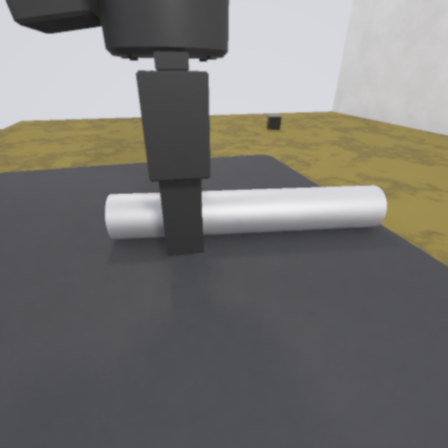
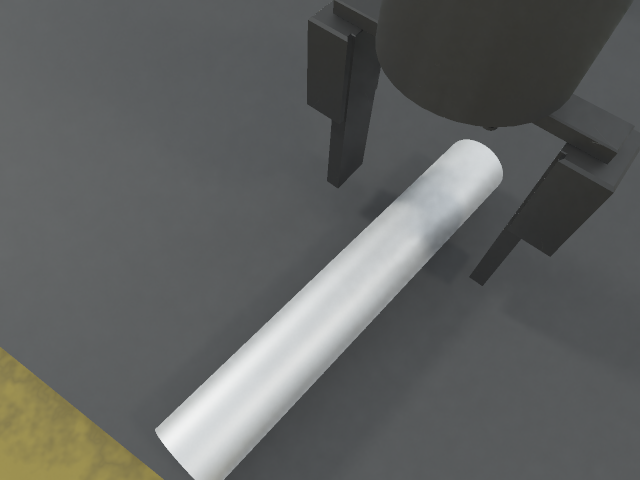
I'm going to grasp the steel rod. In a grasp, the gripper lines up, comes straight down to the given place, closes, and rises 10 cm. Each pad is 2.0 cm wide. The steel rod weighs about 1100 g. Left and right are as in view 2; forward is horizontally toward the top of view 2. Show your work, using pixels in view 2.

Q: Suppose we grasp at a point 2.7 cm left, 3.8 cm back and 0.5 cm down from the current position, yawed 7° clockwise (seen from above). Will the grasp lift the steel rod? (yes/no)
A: Open fingertips: (299, 241) and (419, 354)
Their height above the table: 0.9 cm
Way in: clear.
The fingers overlap it by 2.1 cm from their tips.
Width at the pads: 3.1 cm
Once gripped, the pads press on it head-on.
Weight: about 1100 g
Center of mass: (353, 288), 0.1 cm horizontally from the middle of where it's gripped
The pads can hold that.
Answer: yes
